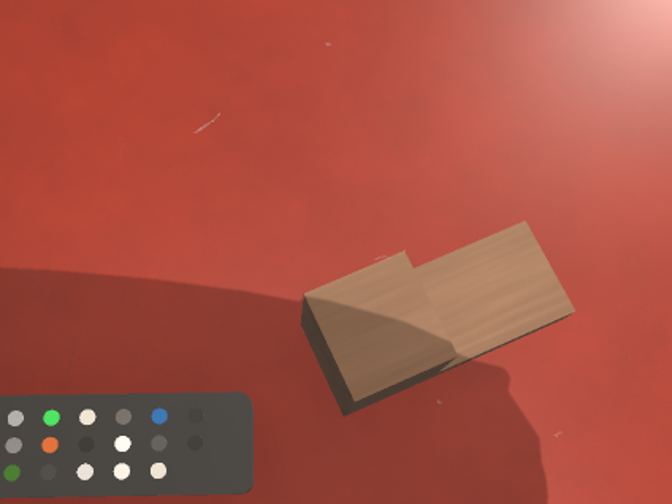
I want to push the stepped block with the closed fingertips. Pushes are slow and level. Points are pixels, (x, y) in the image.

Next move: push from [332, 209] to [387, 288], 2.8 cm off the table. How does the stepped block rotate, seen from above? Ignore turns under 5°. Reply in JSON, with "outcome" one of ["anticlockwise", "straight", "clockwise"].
{"outcome": "straight"}
